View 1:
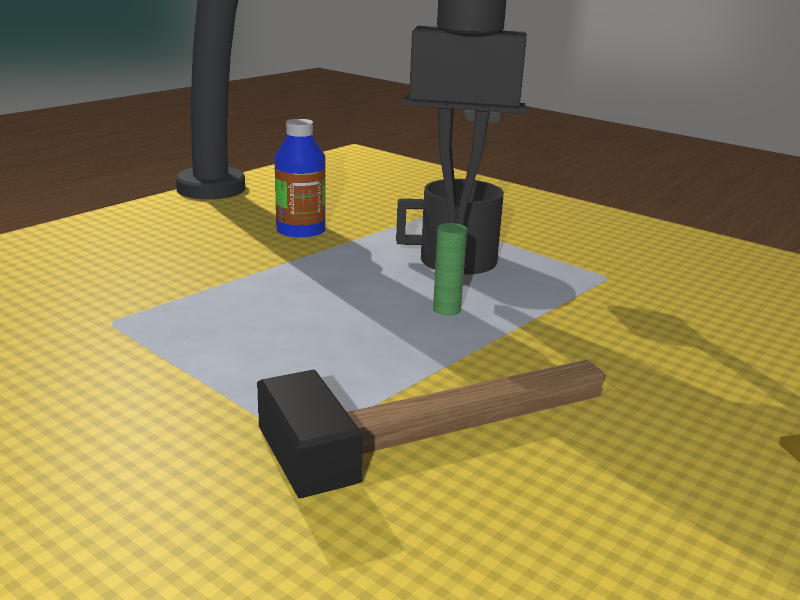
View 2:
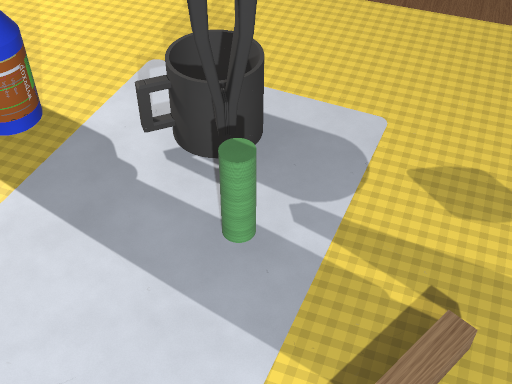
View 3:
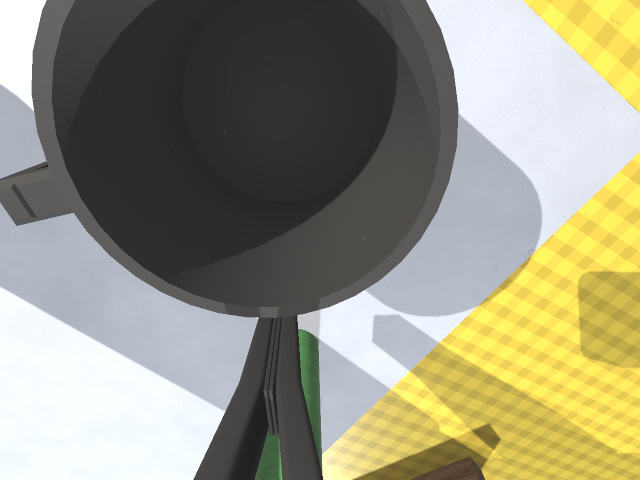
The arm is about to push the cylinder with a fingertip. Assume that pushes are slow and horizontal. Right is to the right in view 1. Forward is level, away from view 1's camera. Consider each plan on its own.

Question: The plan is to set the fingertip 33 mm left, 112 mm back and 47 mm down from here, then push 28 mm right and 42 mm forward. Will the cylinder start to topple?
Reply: No

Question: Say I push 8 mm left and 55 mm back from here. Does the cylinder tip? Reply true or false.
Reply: true

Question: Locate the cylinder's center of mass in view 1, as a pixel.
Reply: (449, 269)
